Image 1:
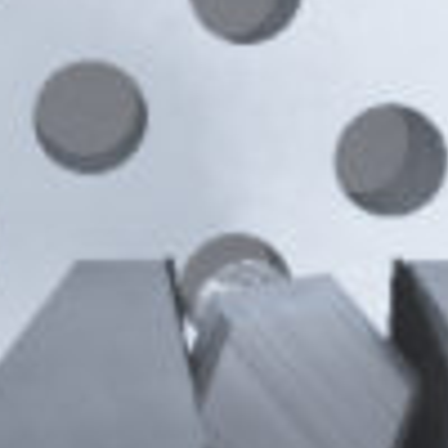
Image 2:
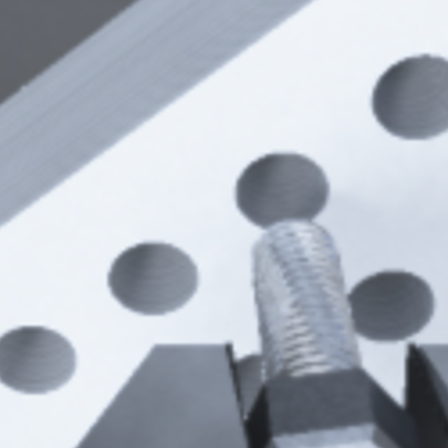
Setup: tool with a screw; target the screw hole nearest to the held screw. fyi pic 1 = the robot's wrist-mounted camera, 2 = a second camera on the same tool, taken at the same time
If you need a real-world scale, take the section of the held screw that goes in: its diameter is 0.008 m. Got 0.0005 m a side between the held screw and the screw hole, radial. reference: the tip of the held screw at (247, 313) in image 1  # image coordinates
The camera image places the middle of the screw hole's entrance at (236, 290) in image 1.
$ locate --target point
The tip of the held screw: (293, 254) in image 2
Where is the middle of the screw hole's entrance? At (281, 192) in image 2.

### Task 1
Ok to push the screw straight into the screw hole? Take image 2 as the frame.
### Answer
Yes. It's lined up and straight, so guide it straight in.
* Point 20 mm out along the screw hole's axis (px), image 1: (265, 338)
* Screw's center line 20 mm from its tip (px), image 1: (279, 370)
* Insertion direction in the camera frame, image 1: [0.00, -0.04, 1.00]
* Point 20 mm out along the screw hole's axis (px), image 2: (302, 322)
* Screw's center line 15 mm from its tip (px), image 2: (311, 361)
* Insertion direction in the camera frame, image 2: [0.00, -0.53, 0.85]
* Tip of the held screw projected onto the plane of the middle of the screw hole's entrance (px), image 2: (283, 192)
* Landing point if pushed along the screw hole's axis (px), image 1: (233, 290)
